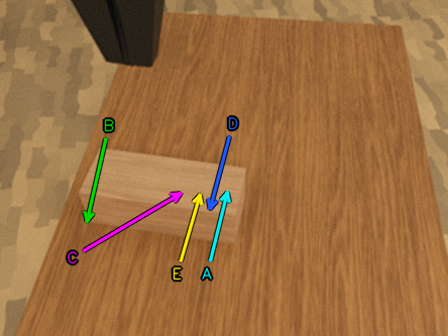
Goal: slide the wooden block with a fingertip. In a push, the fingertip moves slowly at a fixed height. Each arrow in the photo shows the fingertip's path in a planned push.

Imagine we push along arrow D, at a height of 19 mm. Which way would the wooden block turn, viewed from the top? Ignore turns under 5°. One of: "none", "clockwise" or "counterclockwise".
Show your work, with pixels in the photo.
The push goes from (229, 137) to (210, 208).
In the photo, it goes mostly down.
The center of mass is at (166, 195). Projected to the push's height, it's at (165, 191).
The push's line passes right of the center of mass.
Pushing down, right of the center of mass, turns it clockwise.
Answer: clockwise
